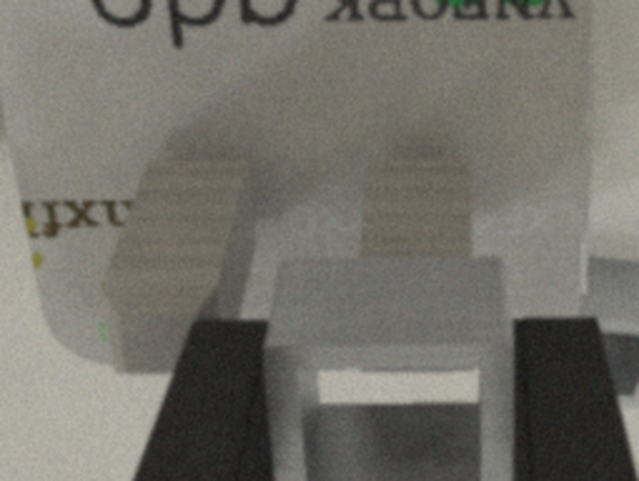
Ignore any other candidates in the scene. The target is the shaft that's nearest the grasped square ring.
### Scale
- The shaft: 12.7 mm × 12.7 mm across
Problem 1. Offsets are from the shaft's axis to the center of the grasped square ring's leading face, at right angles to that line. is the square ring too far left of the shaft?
yes
